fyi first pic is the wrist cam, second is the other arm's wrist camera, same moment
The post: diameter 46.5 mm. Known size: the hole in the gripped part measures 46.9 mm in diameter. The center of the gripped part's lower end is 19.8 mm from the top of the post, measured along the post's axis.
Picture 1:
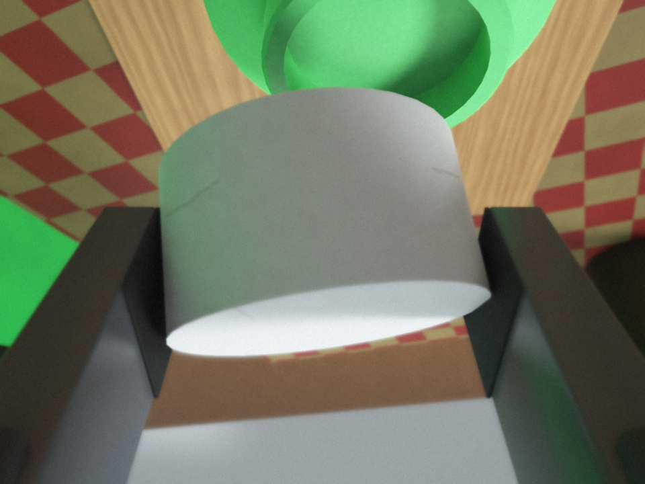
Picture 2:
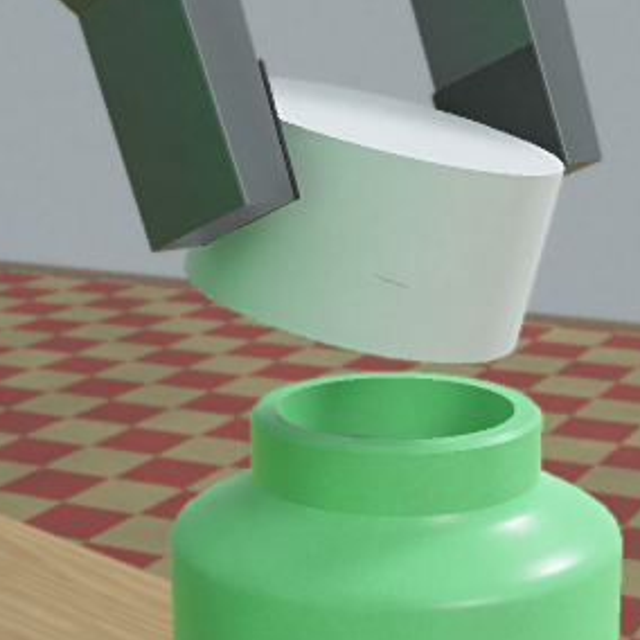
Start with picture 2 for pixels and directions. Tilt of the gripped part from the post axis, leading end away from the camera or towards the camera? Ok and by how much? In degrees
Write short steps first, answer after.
If it were straight, the gripped part would be seen about 78° from end-on
It's seen about 75° from end-on
Its back end leans 78 - 75 = 3° towards the camera, so its leading end points away from the camera
Final answer: 3 degrees away
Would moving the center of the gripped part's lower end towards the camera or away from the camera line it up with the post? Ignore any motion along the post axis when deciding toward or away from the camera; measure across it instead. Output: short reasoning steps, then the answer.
Picture 2: leading end at (350, 303), post at (396, 406)
Picture 1: leading end at (307, 172), post at (385, 70)
Let g be the gap along the axis, d the offset away from picture 2's camera, and s the offset to the right in picture 2
s ≈ -7.2 mm
In picture 2 it looks 15.5 mm out along the axis: 0.96 g + 0.26 d = 15.5
In picture 1 it looks -15.1 mm across the axis (right is positive): 0.78 d + 0.62 s = -15.1
Solving: g = 19.8 mm, d = -13.6 mm
Final answer: Away
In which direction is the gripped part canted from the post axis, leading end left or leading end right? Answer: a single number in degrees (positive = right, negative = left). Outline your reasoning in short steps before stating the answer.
Leading end at (350, 303)
20 mm back along its center line: (381, 174)
If it were straight, that would be at (350, 169)
The difference has a component of 31.6 px right
At about 6.81 px/mm, that's 31.6 / 6.81 = 4.6 mm
Its back end leans asin(4.6 / 20) = 13° that way, so its leading end points left
Final answer: -13
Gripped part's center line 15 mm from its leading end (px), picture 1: (319, 251)
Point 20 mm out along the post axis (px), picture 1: (392, 154)
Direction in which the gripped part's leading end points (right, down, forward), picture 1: [-0.14, -0.94, 0.32]
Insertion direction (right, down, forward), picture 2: [0.00, 0.97, 0.25]
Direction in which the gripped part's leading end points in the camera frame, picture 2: [-0.23, 0.93, 0.29]
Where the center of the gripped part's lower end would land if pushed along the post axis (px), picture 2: (350, 429)
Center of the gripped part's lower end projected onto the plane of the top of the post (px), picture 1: (309, 90)
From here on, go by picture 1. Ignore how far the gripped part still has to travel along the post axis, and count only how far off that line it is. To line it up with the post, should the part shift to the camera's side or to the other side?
the camera's side
